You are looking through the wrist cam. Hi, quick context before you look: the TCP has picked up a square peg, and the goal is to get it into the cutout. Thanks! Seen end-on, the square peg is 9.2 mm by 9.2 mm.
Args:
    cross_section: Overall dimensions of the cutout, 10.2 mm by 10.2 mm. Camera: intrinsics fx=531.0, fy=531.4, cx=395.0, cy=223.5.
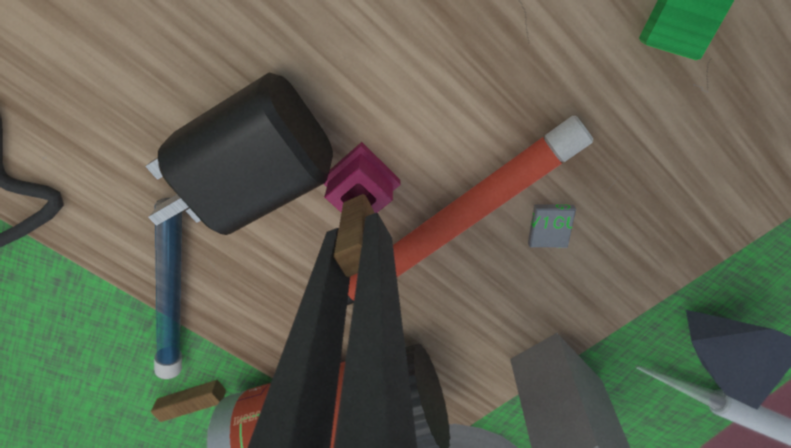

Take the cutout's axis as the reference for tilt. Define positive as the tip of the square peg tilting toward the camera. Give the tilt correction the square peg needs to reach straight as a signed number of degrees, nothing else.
5
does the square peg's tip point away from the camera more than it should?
yes
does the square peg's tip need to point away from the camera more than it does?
no
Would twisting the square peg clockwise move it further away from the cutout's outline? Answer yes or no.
Yes
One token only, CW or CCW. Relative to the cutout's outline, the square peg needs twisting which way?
CCW
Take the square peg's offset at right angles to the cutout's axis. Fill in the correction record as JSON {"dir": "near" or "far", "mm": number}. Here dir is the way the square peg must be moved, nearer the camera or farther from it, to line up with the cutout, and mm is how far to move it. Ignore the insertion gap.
{"dir": "near", "mm": 2.6}
